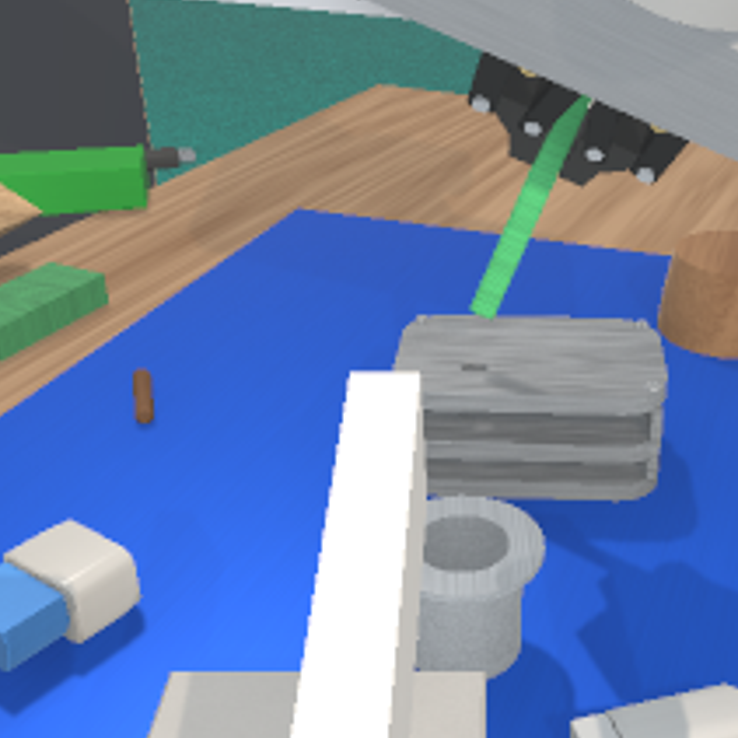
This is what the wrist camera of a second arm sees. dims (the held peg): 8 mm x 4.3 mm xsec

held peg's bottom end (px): (481, 313)
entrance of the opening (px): (474, 366)
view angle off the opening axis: 62°
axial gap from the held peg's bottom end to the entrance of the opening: 17.1 mm
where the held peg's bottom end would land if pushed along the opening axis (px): (481, 363)
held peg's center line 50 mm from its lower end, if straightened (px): (481, 152)
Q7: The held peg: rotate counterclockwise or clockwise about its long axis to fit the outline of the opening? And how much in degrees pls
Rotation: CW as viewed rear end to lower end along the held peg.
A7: Can't tell exactly from this view: probably between 20° clockwise and 42° counterclockwise. A closer look or another angle would help.
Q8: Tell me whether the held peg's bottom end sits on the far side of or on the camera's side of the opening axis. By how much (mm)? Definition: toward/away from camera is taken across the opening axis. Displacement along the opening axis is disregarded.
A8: Unclear from this view: somewhere between 6.0 mm to the camera's side and 4.0 mm to the far side. I'd look again from closer, or from another side.
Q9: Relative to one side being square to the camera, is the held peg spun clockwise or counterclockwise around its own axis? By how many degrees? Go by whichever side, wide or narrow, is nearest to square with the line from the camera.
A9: Hard to tell from this view: probably between 39° clockwise and 23° counterclockwise. A closer look or another angle would help.
